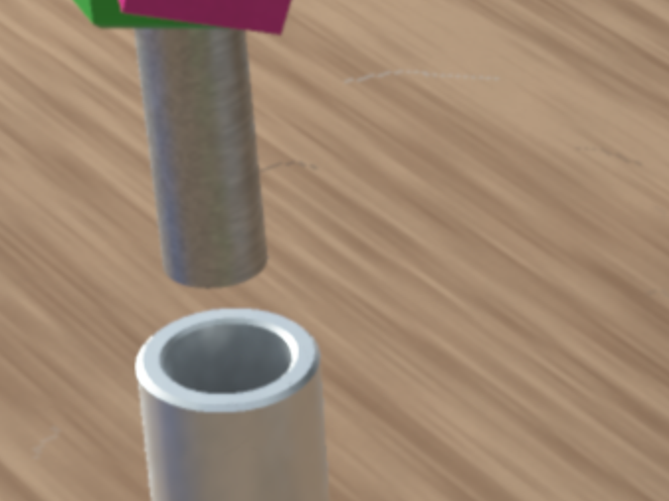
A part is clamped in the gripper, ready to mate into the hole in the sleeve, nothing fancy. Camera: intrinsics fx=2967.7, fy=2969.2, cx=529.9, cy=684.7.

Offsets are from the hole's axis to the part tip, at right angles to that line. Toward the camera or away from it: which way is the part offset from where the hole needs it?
Toward
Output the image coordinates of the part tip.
(215, 261)
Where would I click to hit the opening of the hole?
(228, 355)
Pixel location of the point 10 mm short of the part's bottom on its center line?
(201, 131)
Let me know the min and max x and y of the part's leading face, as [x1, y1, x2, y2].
[163, 235, 267, 288]
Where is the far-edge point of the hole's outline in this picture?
(225, 320)
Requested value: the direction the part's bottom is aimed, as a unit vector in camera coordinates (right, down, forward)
[0.03, 0.79, 0.62]
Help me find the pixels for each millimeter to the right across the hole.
13.7
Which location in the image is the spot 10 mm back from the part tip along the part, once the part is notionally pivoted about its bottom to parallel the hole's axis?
(204, 134)
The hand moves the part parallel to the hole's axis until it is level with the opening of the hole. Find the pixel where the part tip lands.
(226, 392)
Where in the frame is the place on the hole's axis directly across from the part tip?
(217, 226)
